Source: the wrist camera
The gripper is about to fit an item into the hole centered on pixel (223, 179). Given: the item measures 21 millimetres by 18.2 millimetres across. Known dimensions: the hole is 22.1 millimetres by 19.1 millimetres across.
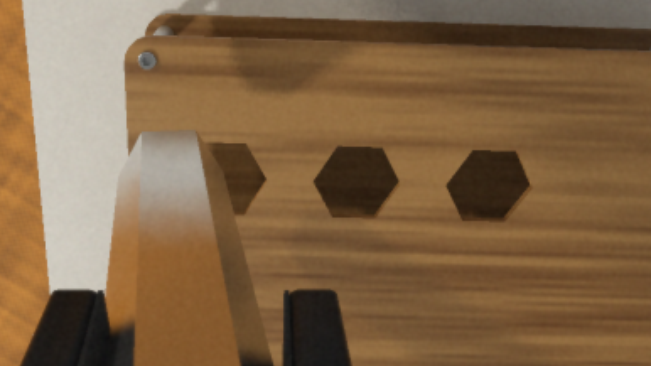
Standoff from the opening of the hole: 30 mm
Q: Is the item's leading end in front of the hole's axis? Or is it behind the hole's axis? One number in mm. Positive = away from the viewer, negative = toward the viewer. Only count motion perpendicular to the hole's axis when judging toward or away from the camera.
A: -11
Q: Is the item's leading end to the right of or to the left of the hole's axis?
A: Left
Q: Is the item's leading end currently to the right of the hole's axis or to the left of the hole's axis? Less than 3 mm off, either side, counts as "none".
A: Left
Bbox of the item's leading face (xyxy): [126, 132, 214, 210]
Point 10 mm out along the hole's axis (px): x=221, y=194
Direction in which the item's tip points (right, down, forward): [-0.15, -0.38, 0.91]
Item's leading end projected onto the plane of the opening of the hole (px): x=185, y=127
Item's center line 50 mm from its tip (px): x=180, y=297
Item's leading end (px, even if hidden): x=170, y=172
